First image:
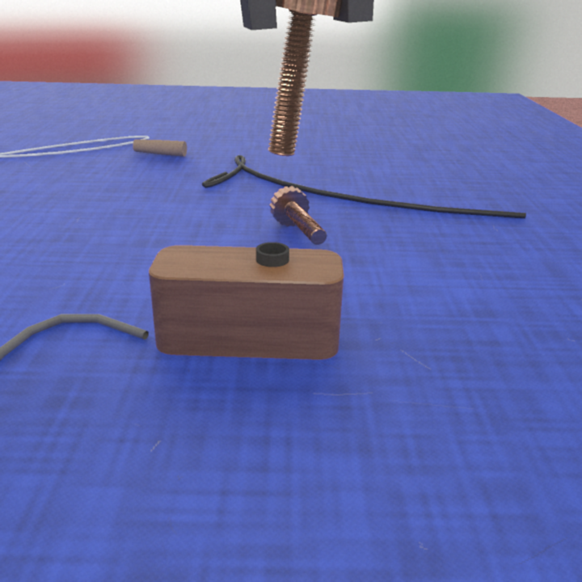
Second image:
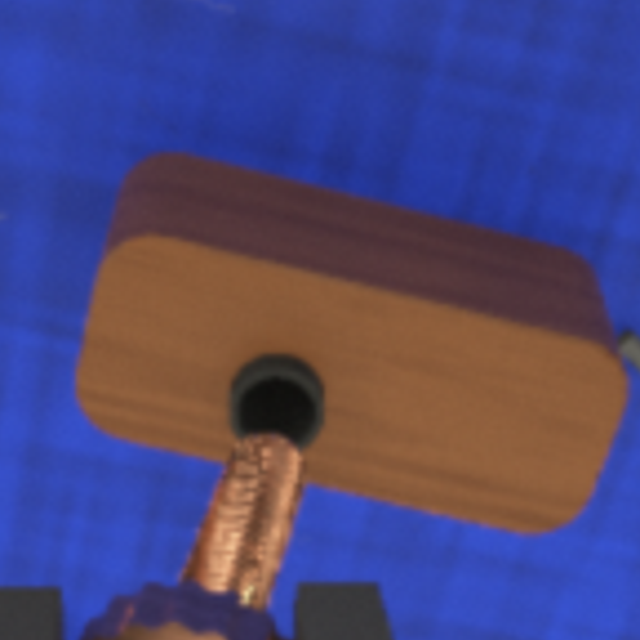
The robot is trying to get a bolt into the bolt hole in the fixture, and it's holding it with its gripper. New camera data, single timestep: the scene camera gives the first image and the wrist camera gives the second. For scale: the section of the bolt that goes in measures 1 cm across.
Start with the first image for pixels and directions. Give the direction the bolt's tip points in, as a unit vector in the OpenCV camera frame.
[-0.16, 0.88, 0.44]

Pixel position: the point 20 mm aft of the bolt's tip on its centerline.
(290, 95)

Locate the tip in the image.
(281, 152)

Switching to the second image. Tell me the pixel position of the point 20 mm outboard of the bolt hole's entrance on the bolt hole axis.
(273, 479)

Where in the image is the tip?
(268, 469)

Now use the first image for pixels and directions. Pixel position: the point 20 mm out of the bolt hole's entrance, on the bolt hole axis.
(272, 202)

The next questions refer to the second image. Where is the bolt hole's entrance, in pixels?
(276, 413)

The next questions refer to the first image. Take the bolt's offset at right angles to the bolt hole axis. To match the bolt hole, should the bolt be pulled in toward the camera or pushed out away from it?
Pushed out

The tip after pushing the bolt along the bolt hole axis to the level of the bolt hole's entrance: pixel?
(279, 263)

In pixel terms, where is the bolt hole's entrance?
(272, 248)

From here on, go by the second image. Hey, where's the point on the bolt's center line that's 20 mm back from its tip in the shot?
(238, 551)

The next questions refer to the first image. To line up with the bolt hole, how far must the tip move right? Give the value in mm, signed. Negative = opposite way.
-2.9

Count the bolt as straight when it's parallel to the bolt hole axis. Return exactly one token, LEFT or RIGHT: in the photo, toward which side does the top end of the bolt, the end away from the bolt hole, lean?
RIGHT

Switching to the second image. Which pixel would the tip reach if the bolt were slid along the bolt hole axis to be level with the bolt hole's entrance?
(276, 320)

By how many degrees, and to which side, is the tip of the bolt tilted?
8° to the right
